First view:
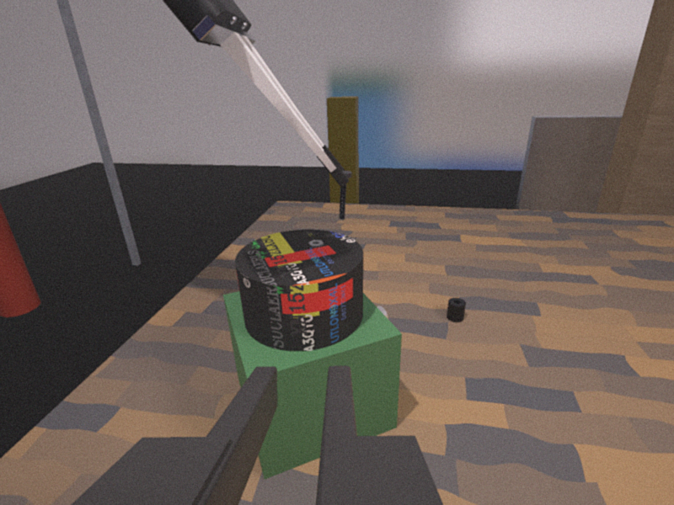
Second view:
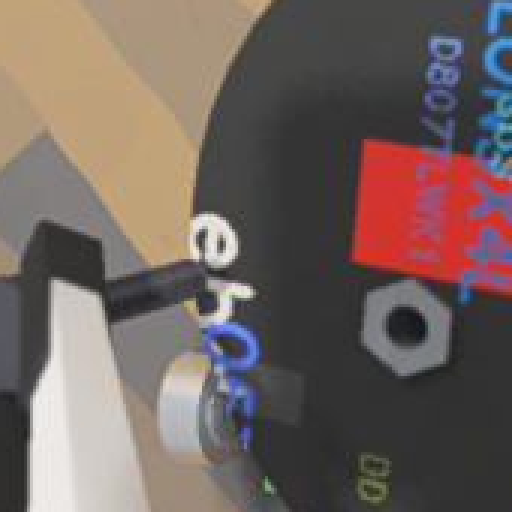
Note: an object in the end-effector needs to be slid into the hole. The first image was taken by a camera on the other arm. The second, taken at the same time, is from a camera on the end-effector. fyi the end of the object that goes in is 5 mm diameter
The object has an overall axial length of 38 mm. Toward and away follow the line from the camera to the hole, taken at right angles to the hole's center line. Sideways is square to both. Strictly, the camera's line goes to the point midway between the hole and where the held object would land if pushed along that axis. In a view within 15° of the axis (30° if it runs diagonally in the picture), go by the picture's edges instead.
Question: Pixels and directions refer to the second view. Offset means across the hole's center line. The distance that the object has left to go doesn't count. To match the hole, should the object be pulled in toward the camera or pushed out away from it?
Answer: Pulled in

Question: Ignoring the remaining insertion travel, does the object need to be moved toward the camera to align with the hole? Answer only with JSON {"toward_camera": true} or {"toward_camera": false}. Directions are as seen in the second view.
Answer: {"toward_camera": true}

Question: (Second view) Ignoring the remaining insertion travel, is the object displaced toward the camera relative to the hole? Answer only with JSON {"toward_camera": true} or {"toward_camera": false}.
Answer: {"toward_camera": false}

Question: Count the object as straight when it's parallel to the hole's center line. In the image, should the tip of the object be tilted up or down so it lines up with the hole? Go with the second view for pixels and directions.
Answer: up

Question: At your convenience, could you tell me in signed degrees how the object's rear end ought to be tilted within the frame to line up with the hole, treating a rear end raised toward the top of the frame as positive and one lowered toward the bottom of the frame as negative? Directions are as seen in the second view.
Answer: -2°

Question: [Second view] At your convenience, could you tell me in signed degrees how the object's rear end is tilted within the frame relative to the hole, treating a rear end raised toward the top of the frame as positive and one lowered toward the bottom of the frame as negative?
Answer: +2°

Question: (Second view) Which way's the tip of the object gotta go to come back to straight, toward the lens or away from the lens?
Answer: Away

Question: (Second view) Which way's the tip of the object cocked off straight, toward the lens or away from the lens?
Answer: Toward

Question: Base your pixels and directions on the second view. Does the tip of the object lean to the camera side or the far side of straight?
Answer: It leans to the camera side, by 4°.

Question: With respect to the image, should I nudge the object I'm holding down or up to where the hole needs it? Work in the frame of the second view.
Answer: down

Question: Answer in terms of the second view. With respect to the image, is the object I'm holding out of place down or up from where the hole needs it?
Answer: up
